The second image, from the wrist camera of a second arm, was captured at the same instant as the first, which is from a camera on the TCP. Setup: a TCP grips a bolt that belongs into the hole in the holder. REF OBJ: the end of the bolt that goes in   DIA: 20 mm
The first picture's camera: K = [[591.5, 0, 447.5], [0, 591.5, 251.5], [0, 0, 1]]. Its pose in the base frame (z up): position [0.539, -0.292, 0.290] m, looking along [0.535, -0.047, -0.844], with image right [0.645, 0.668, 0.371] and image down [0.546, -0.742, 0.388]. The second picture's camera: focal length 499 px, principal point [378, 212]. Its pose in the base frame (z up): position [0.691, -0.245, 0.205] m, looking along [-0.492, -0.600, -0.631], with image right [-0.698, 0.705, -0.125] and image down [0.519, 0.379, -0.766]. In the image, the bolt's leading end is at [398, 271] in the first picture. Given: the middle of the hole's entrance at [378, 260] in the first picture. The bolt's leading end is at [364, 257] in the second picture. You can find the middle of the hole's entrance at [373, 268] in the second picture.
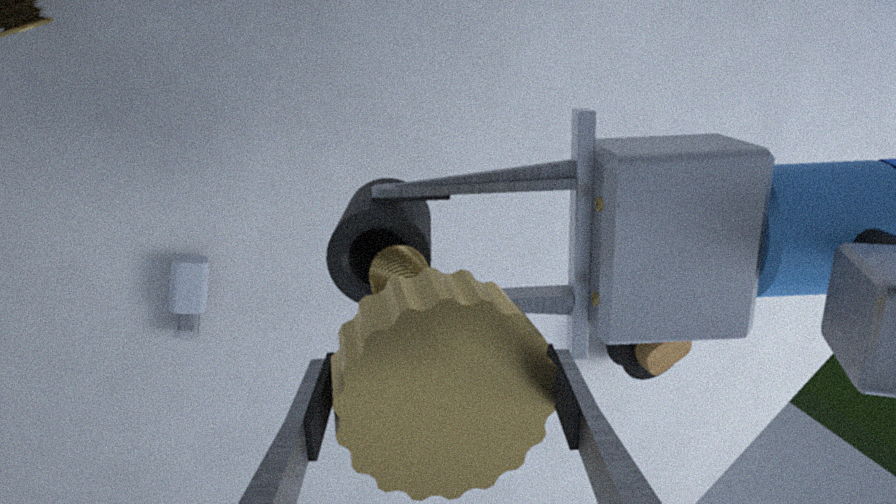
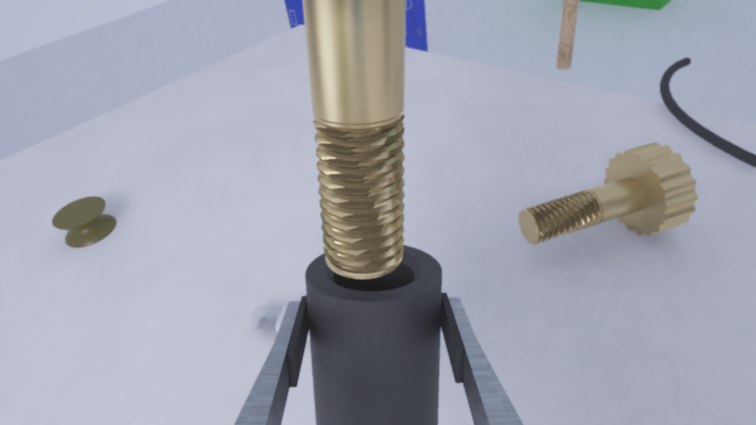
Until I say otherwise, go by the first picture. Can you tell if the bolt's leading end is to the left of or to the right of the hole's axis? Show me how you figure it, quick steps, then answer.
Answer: Leading end at [398, 271], hole at [378, 260]
Gap along the axis ≈ 6.4 mm
Pushed straight in, it lands at [398, 265]
Its miss has a component of 20.8 px to the right
Scale that way ≈ 2.91 px/mm
Offset = 20.8 / 2.91 = 7.1 mm
Final answer: Right
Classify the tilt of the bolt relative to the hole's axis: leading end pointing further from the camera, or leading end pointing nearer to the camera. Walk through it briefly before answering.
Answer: Leading end at [398, 271]
50 mm back along its center line: [423, 337]
If it were straight, that would be at [388, 340]
The difference has a component of 7.4 px nearer to the camera
At about 3.52 px/mm, that's 7.4 / 3.52 = 2.1 mm
Its back end leans asin(2.1 / 50) = 2° that way, so its leading end points further from the camera
Final answer: Further
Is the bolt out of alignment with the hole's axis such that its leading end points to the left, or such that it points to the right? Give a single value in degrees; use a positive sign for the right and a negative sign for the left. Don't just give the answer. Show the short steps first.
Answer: Leading end at [398, 271]
50 mm back along its center line: [423, 337]
If it were straight, that would be at [388, 340]
The difference has a component of 34.4 px to the right
At about 3.9 px/mm, that's 34.4 / 3.9 = 8.8 mm
Its back end leans asin(8.8 / 50) = 10° that way, so its leading end points to the left
Final answer: -10
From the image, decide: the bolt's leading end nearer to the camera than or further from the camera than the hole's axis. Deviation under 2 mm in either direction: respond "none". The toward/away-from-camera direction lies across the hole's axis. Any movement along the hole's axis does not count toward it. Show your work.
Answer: The first picture: leading end at [398, 271], hole at [378, 260]
The second picture: leading end at [364, 257], hole at [373, 268]
Let g be the gap along the axis, d the offset away from the first picture's camera, and s the offset to the right in the first picture
s ≈ 7.1 mm
In the first picture it looks 2.3 mm out along the axis: 0.34 g + 0.94 d - 0.05 s = 2.3
In the second picture it looks 2.8 mm out along the axis: 0.9 g + 0.11 d - 0.42 s = 2.8
Solving: g = 6.4 mm, d = 0.5 mm
Final answer: none
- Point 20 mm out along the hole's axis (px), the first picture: [373, 281]
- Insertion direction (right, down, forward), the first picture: [-0.03, -0.32, 0.95]
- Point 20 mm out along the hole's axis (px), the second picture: [372, 196]
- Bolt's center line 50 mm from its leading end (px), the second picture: [356, 49]
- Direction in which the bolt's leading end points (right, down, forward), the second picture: [0.02, 0.87, 0.50]
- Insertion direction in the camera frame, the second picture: [0.02, 0.94, 0.33]
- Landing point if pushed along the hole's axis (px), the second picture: [364, 280]
